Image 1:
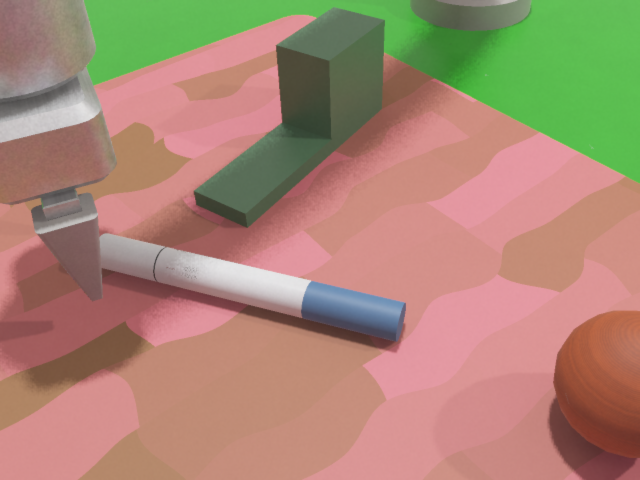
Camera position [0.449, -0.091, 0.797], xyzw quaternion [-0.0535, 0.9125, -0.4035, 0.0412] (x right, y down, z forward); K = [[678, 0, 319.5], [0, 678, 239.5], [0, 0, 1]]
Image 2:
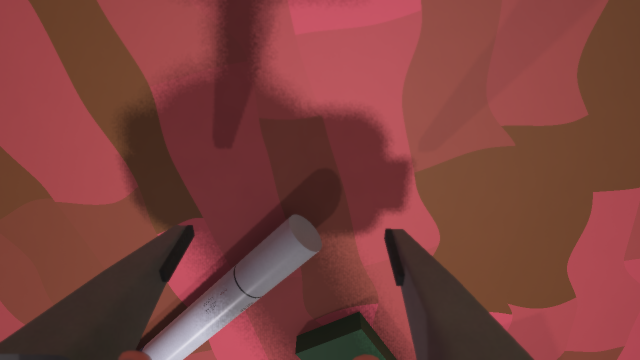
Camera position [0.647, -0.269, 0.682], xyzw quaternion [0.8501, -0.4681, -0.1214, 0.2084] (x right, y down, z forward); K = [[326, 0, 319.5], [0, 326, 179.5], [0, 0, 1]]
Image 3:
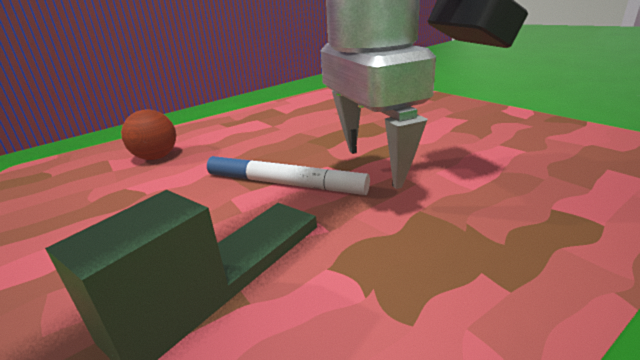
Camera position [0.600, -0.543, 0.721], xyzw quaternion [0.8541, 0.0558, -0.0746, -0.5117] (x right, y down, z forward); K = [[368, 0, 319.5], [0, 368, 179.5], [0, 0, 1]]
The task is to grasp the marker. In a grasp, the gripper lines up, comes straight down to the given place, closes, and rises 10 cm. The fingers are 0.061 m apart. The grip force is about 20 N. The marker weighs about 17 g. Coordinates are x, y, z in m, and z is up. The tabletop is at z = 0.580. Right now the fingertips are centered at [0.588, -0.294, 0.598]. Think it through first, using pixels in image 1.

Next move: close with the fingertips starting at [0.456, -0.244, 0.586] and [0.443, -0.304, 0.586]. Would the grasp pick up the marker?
Open fingertips: [373, 381] and [412, 272]
Their height above the table: 0.006 m
Way in: clear.
The fingers overlap it by 0.010 m from their tips.
Width at the pads: 0.015 m
Once gripped, the pads press on it head-on.
Weight: about 17 g
Center of mass: [243, 284], 0.067 m horizontally from the middle of where it's gripped
The pads can hold that.
Answer: Yes
